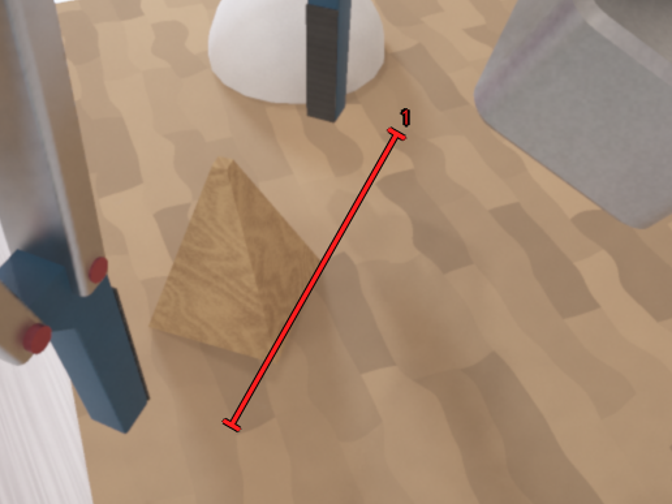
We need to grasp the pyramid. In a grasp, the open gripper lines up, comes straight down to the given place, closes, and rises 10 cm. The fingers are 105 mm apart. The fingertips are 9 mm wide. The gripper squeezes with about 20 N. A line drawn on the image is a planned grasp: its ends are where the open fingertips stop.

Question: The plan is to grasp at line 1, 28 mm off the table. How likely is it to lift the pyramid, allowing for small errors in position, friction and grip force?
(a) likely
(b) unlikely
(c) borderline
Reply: b
